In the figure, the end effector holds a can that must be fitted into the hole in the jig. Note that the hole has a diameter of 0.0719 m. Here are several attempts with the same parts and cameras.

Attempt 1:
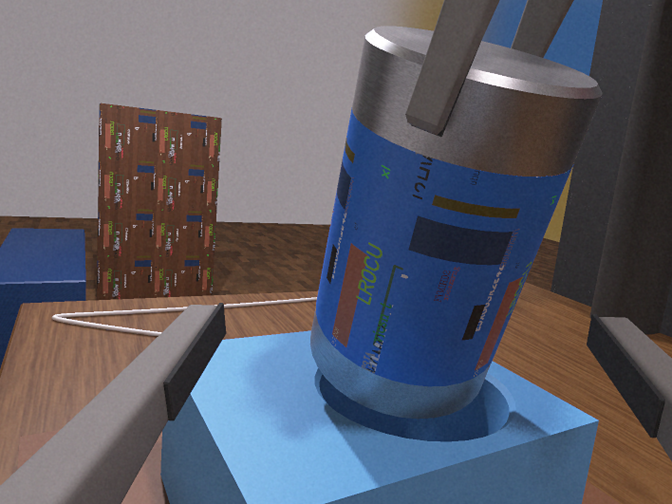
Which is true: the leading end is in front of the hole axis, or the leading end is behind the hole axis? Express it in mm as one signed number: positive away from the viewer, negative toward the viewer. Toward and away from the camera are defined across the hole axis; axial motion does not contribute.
-2

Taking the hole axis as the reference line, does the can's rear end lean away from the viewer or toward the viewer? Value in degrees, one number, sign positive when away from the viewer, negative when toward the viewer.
-17.7

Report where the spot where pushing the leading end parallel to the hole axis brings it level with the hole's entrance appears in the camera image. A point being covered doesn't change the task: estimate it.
(392, 385)

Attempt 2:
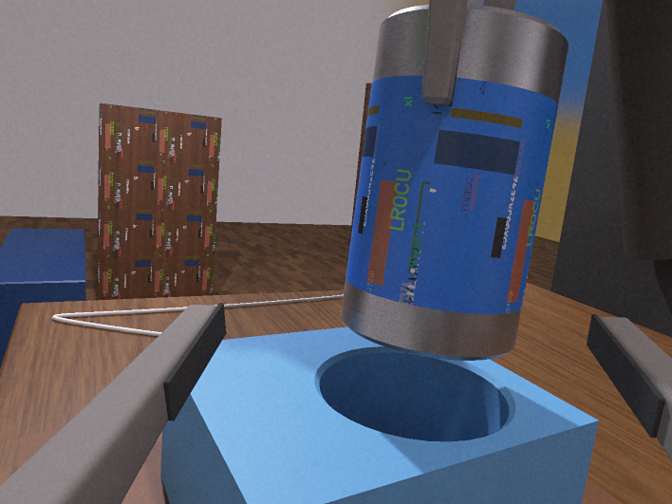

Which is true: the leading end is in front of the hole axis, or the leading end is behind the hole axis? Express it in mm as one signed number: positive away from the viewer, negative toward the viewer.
3

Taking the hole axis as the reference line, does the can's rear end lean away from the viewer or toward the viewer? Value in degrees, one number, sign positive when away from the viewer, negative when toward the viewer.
3.6

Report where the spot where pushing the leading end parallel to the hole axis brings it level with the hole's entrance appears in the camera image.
(418, 382)

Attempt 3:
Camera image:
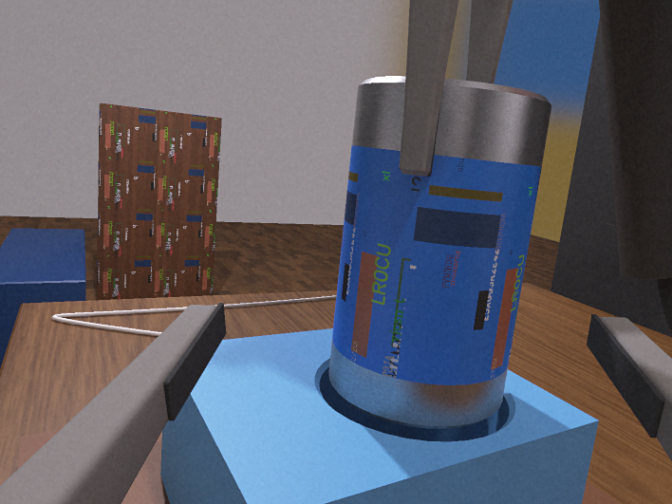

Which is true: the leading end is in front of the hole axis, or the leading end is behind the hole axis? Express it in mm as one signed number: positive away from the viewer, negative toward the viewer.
0

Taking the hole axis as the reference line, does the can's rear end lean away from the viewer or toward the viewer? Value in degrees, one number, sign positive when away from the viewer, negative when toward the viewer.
0.0

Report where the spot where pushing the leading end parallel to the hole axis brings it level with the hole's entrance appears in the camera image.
(414, 385)

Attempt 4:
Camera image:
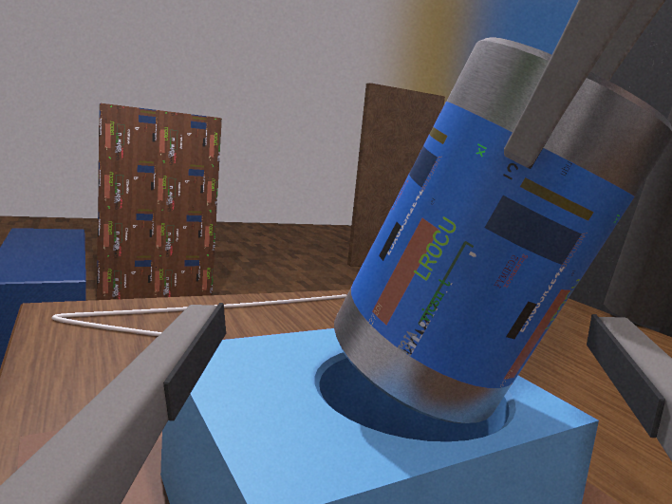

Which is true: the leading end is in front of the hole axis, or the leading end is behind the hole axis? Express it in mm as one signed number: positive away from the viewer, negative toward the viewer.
-5

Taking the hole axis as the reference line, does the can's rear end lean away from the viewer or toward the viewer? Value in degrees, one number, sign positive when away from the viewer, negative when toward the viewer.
-3.9

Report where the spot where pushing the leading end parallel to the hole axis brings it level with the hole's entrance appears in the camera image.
(408, 391)

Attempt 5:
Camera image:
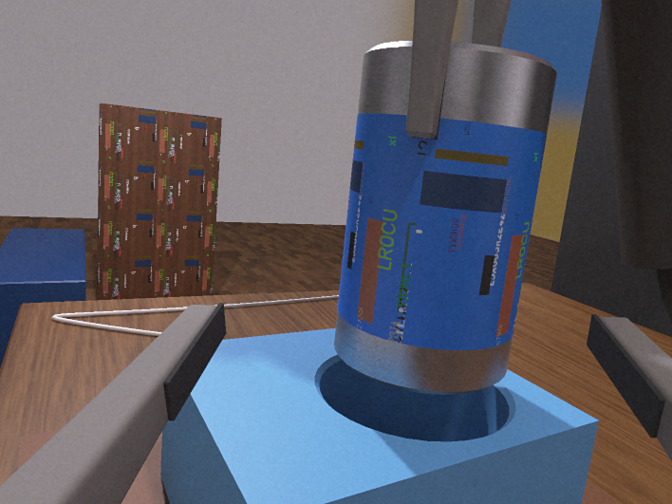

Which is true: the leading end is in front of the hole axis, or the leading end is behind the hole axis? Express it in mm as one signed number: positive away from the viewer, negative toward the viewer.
3

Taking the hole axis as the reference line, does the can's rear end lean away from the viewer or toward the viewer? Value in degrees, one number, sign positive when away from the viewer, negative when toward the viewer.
0.0

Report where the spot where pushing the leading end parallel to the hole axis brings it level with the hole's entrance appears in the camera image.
(415, 382)

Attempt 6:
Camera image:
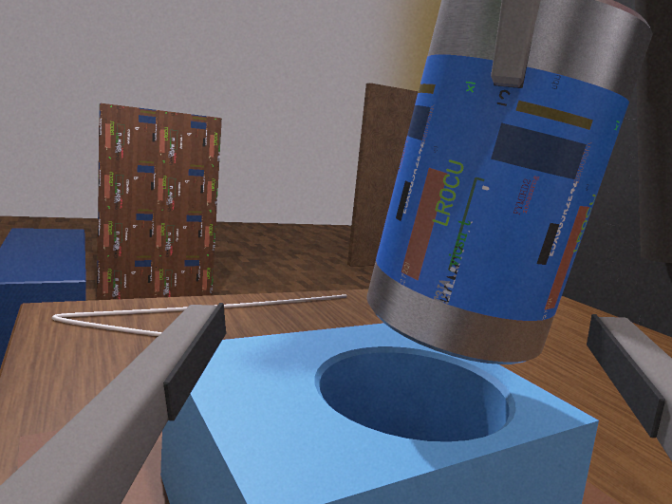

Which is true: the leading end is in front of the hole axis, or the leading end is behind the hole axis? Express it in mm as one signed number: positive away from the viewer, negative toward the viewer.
-1

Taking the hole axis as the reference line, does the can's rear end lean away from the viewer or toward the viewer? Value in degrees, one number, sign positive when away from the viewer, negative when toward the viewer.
-2.1

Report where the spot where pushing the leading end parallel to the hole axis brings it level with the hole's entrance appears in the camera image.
(441, 391)

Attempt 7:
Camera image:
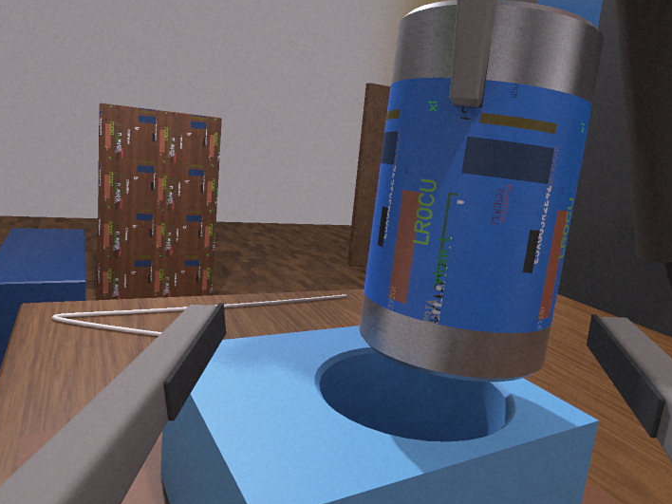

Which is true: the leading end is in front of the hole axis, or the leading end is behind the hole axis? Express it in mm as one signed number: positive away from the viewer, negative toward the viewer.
-6

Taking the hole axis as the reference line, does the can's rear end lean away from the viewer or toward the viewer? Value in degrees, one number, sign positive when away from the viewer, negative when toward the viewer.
2.3

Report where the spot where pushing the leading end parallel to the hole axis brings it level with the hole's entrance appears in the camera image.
(441, 398)
